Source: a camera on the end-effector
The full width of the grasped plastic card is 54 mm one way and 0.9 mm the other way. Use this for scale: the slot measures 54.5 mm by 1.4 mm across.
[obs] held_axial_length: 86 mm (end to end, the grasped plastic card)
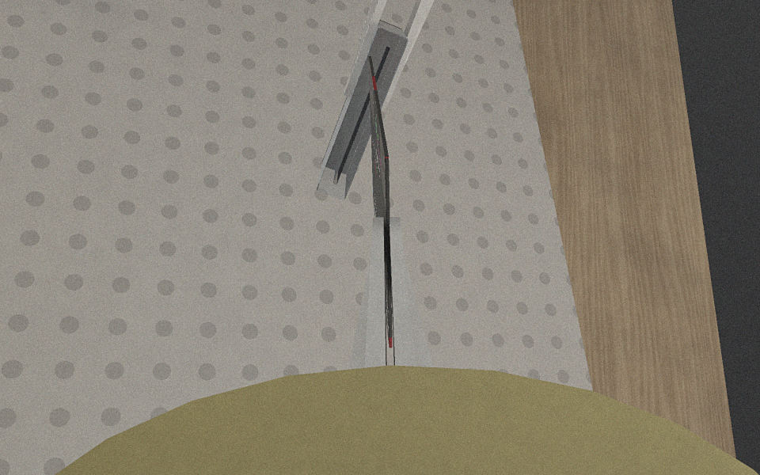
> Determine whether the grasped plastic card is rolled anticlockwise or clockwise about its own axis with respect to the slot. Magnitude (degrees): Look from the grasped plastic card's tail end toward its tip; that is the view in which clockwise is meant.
Anticlockwise, 23 degrees
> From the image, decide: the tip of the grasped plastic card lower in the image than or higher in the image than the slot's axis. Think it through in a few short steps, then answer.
Tip at (372, 132), slot at (360, 118)
Gap along the axis ≈ 13.4 mm
Pushed straight in, it lands at (371, 124)
Its miss has a component of 6.5 px toward the bottom of the picture
Scale that way ≈ 2.69 px/mm
Offset = 6.5 / 2.69 = 2.4 mm
So: Lower
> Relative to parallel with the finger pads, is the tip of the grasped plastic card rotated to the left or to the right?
Left
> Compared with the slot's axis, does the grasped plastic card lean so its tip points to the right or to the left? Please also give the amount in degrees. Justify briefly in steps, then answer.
Tip at (372, 132)
50 mm back along its center line: (380, 195)
If it were straight, that would be at (374, 173)
The difference has a component of 6.0 px to the right
At about 3.5 px/mm, that's 6.0 / 3.5 = 1.7 mm
Its tail end leans asin(1.7 / 50) = 2° that way, so its tip points to the left
So: Left, 2 degrees
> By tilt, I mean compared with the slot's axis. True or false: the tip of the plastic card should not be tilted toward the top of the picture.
True
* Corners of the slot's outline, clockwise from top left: (385, 48), (389, 50), (337, 182), (334, 181)
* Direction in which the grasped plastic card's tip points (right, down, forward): [-0.06, -0.49, 0.87]
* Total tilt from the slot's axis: 8 degrees
